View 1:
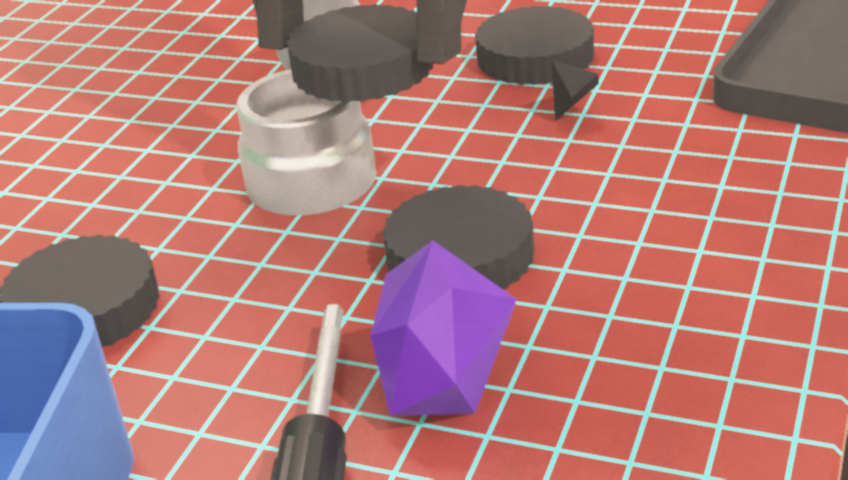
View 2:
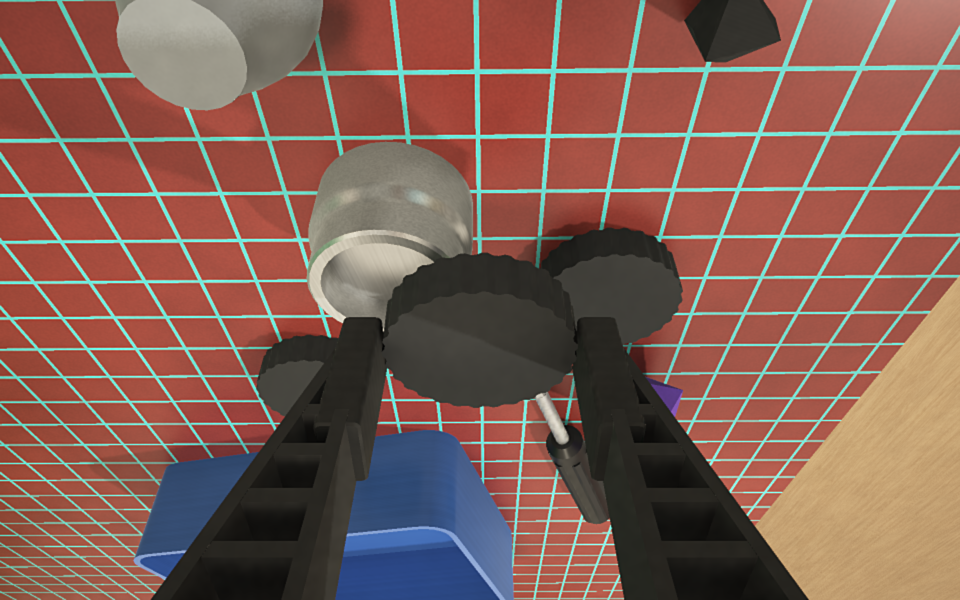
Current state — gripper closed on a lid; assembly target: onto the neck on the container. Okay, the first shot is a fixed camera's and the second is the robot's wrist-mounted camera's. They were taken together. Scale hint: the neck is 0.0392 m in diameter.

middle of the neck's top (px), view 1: (297, 94)
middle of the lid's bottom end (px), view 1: (363, 67)
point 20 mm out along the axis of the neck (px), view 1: (287, 37)
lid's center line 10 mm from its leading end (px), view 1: (359, 38)
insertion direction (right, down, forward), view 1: [0.09, 0.82, 0.56]
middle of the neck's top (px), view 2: (385, 289)
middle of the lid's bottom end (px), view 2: (479, 318)
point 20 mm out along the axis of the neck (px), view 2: (377, 354)
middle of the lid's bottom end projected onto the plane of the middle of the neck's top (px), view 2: (479, 284)
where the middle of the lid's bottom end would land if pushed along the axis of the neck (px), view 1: (367, 99)

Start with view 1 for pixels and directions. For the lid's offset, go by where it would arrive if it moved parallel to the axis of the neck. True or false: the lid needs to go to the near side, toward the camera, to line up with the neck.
False

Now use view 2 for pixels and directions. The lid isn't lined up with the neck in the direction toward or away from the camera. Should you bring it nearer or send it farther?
Farther

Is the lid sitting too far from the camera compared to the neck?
No
